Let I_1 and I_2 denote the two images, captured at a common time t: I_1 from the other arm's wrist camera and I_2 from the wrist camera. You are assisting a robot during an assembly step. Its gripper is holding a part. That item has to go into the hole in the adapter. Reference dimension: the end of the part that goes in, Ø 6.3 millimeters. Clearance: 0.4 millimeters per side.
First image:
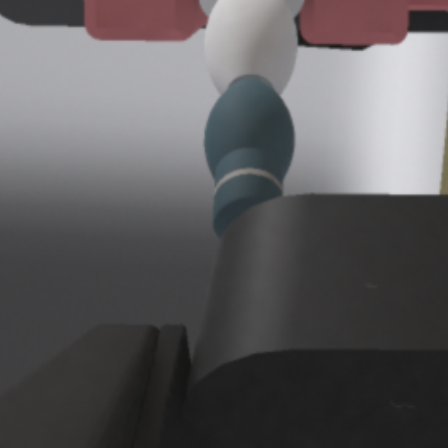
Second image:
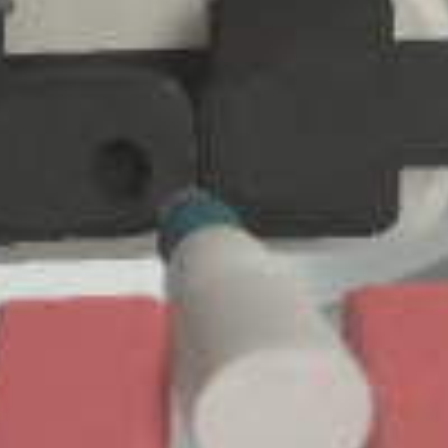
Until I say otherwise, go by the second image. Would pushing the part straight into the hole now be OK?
No. Swing the part's back end 6.9° left and 2.8° up in the image, pivoting on its tip. Shift the part 8.1 mm left and 3.3 mm up in the image. Then slide it straight in.
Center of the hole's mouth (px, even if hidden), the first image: [331, 280]
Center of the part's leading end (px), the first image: [248, 224]
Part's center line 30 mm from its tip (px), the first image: [251, 47]
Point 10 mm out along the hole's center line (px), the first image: [338, 194]
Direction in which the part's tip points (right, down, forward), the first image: [0.15, 0.52, -0.84]
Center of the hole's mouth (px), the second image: [119, 171]
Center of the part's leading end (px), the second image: [188, 214]
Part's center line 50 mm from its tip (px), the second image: [255, 360]
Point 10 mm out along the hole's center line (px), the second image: [112, 184]
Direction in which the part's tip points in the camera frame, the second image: [-0.13, -0.02, 0.99]
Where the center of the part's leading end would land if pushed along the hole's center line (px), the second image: [190, 200]
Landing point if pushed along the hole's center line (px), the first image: [233, 310]
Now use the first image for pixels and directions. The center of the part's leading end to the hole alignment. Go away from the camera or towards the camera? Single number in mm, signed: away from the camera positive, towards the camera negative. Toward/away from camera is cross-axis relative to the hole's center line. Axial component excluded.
-4.6
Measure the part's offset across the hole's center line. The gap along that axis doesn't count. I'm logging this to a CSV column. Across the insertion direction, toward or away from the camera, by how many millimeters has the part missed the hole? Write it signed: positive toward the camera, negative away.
-4.6
